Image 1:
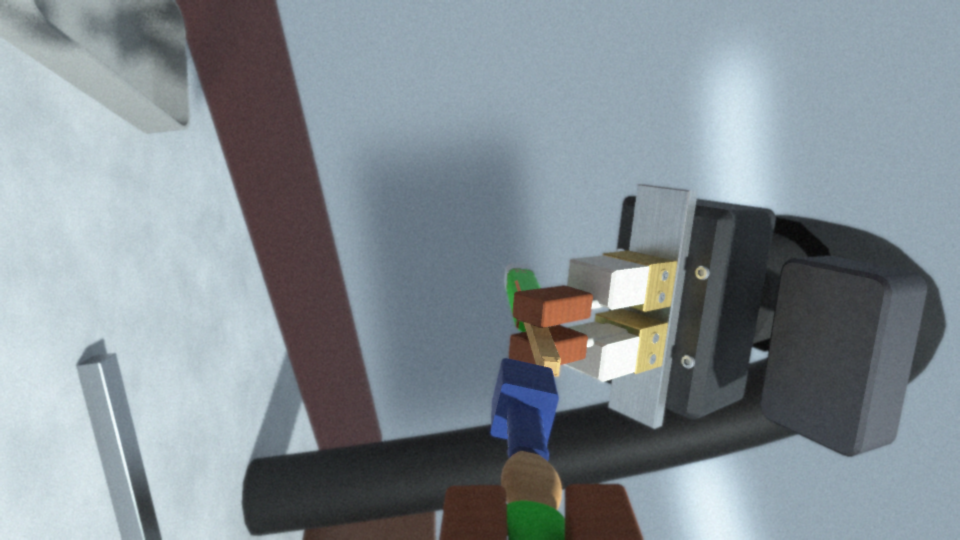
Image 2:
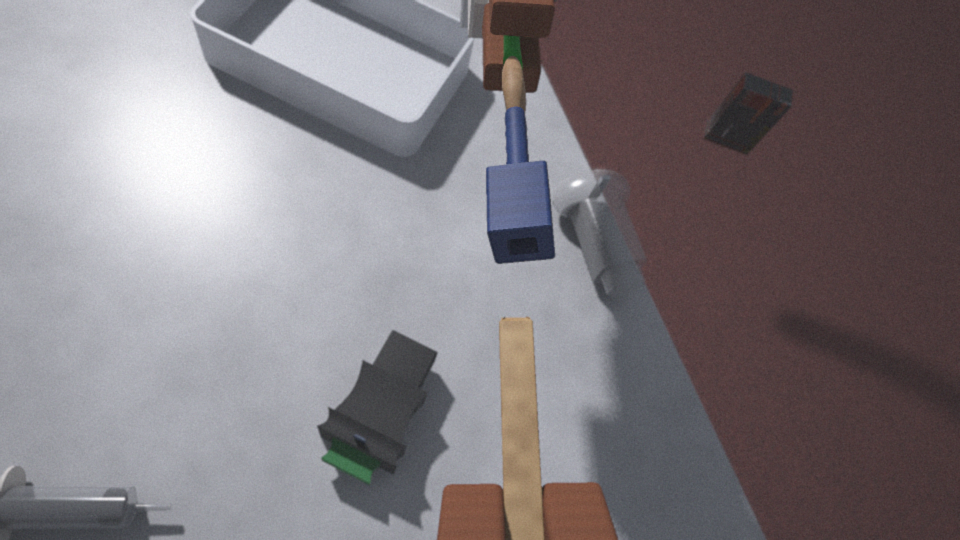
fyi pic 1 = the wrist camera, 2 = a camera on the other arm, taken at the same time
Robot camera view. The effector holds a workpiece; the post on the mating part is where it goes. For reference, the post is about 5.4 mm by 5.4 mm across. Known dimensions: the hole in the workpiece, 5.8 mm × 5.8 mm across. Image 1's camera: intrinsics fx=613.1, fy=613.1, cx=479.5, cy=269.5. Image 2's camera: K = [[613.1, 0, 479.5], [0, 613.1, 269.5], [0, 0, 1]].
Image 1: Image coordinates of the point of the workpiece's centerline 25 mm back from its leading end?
(526, 437)
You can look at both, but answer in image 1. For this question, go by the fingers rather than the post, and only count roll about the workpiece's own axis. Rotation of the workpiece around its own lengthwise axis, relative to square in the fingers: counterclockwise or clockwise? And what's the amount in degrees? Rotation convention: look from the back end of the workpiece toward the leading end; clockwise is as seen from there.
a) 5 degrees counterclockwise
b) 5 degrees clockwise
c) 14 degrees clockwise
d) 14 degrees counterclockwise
c
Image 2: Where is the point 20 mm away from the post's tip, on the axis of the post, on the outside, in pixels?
(511, 218)
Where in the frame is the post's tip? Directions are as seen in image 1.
(550, 367)
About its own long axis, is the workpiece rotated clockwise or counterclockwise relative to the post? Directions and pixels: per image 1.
Clockwise
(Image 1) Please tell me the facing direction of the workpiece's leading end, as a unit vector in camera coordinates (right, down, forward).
[0.03, -0.21, 0.98]
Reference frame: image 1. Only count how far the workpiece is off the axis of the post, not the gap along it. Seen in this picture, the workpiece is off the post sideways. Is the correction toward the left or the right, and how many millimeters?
Toward the right, 8.1 mm
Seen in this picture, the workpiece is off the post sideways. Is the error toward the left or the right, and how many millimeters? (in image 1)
Toward the left, 8.1 mm
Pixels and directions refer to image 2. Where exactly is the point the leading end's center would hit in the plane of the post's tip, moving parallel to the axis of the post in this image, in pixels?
(526, 341)
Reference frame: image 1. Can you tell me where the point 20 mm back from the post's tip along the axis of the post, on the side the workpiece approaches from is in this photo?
(561, 399)
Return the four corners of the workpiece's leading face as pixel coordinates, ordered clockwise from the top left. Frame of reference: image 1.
(502, 356), (553, 367), (541, 415), (490, 404)
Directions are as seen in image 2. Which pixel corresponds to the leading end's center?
(522, 246)
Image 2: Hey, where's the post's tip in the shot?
(515, 321)
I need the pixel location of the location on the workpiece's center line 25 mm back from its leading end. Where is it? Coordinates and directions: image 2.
(517, 147)
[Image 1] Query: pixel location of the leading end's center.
(521, 386)
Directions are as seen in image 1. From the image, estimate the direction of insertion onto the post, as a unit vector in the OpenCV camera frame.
[-0.02, -0.21, 0.98]
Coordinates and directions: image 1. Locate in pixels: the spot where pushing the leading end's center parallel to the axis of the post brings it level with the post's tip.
(515, 357)
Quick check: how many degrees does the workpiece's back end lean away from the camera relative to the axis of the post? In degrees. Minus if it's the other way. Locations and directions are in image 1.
-1
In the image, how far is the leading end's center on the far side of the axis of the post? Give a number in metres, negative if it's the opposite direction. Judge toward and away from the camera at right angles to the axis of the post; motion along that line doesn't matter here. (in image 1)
-0.0055
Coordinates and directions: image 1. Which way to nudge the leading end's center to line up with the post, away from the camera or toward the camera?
Away
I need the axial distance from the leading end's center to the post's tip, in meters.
0.0195
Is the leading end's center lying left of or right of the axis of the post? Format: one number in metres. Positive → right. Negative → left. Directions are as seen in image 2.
0.0018
